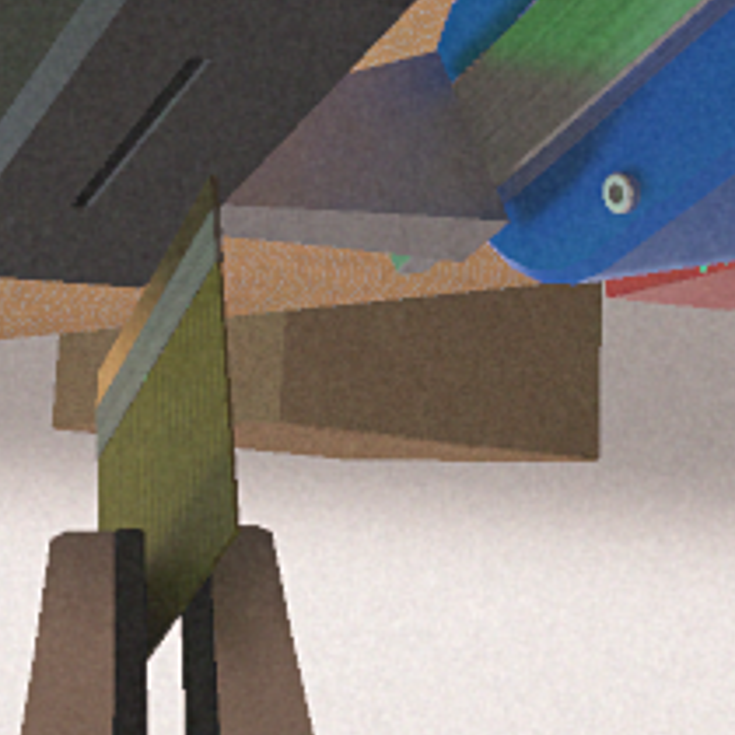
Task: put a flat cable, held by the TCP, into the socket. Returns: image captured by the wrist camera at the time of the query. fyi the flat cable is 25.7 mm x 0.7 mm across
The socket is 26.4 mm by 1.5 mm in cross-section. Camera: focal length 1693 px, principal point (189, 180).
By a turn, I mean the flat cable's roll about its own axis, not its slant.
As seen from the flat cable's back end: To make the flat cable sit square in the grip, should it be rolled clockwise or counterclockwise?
Counterclockwise
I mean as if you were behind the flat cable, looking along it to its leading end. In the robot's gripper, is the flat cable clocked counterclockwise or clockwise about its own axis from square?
Clockwise
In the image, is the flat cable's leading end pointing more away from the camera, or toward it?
Away
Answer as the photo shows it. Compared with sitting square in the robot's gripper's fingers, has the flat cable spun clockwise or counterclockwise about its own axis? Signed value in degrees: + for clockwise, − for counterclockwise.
23
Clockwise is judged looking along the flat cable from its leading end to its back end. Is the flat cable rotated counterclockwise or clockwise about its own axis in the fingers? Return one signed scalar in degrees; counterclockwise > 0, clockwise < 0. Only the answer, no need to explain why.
23
